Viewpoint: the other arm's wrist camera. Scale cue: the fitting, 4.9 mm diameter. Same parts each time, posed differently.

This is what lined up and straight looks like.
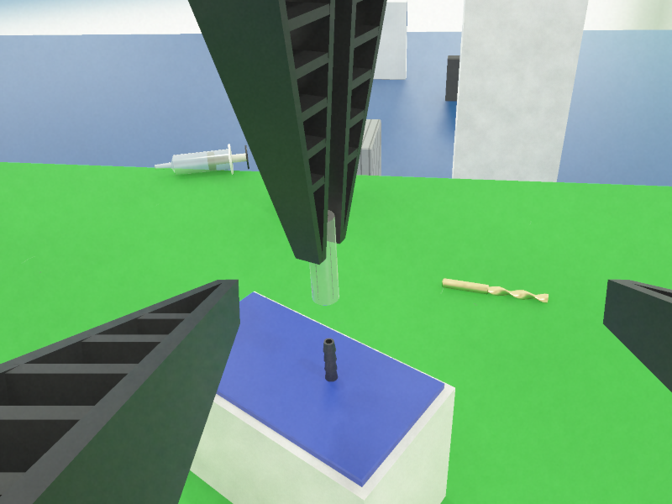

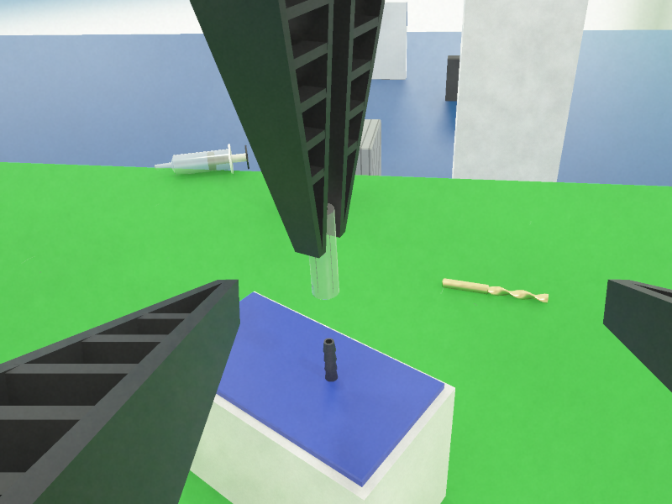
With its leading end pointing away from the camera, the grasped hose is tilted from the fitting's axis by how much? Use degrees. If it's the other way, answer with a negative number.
0
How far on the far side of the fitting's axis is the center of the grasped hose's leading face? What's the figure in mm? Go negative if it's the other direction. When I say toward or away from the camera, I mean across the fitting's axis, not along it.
0
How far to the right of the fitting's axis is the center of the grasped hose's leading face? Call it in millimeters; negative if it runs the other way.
0
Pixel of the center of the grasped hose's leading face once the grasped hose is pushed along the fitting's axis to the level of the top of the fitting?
[329, 341]

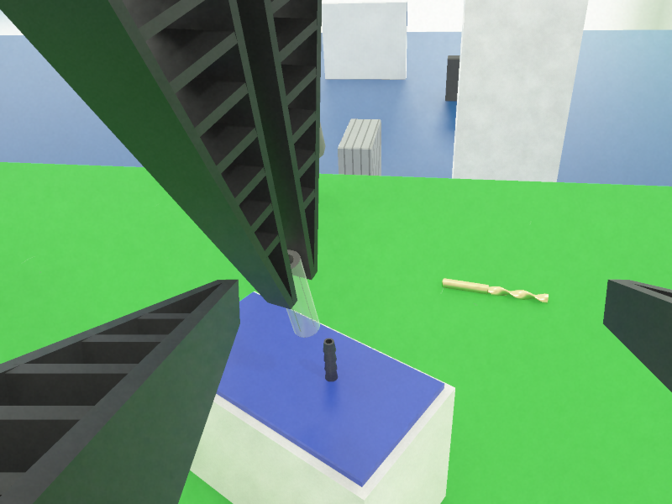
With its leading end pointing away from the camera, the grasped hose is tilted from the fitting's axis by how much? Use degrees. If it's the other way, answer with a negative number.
9
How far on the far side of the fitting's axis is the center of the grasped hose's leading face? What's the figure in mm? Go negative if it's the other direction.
-5
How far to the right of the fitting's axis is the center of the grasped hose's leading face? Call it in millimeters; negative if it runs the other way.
-7
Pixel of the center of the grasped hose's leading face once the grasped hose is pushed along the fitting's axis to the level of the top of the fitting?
[309, 353]

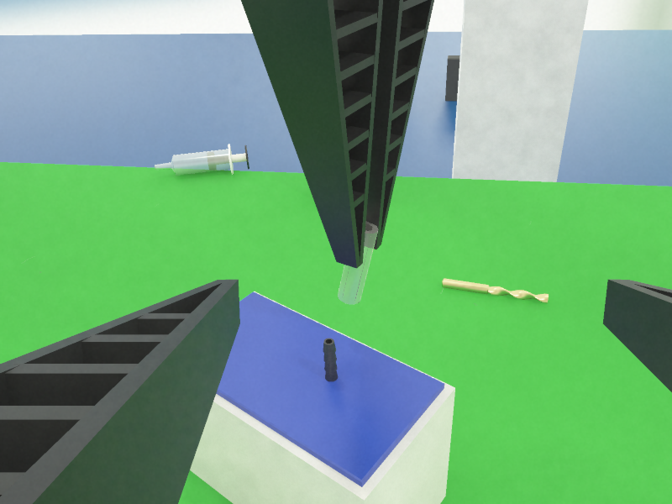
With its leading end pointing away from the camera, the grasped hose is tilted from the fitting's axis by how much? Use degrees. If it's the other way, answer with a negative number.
-1
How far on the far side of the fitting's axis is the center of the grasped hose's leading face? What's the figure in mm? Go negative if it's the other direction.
23
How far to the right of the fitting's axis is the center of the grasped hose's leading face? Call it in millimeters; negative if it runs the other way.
8
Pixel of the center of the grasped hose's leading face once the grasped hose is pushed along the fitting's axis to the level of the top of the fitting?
[349, 301]

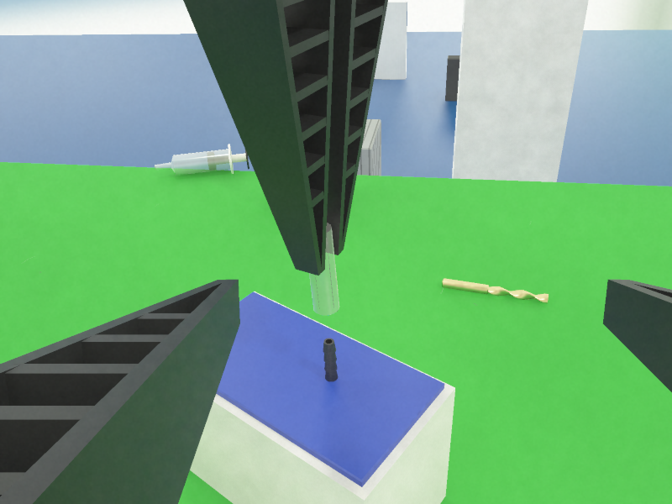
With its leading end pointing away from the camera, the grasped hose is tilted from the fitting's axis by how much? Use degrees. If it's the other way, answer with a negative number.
-3
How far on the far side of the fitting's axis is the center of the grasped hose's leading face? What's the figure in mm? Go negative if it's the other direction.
3
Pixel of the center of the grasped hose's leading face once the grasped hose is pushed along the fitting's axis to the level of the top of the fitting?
[328, 336]

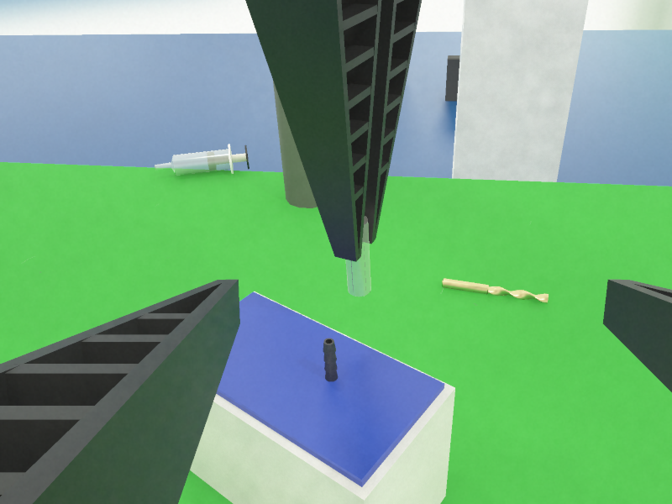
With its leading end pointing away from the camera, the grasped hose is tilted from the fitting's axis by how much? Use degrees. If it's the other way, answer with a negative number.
1
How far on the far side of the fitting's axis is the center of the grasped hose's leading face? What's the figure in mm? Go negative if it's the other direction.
26
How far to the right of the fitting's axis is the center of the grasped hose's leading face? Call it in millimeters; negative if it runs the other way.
12
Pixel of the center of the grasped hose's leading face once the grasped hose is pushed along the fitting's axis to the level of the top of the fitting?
[359, 295]

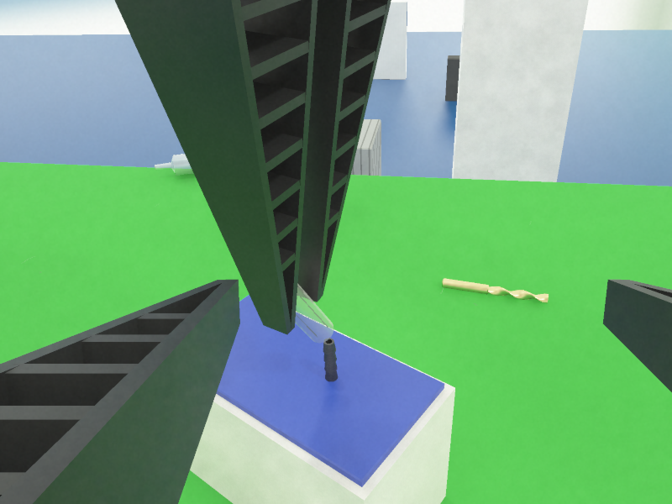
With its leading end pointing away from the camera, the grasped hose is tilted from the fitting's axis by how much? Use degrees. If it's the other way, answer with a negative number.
24
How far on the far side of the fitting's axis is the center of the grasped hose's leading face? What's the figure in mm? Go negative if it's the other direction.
-4
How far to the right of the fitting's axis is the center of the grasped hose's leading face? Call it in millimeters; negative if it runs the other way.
-2
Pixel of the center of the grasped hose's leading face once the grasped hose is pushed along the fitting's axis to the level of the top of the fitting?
[323, 348]

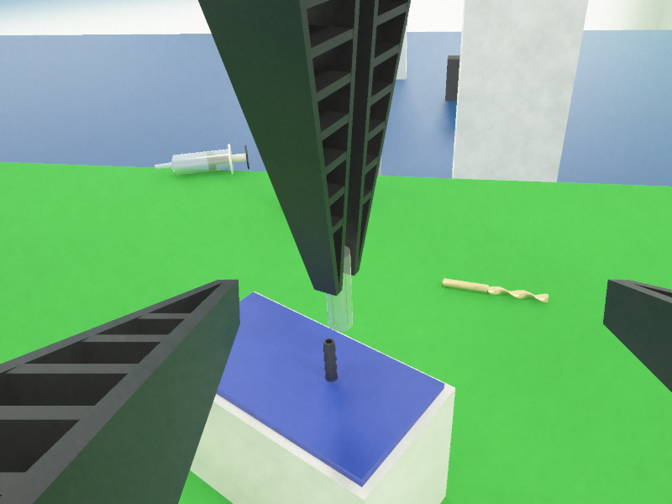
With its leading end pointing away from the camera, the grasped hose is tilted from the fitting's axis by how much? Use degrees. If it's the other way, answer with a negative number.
0
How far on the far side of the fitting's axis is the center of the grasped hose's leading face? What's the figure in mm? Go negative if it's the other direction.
8
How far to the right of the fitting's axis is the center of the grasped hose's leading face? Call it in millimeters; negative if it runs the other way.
5
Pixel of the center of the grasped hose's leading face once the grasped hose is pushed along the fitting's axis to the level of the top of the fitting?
[340, 325]
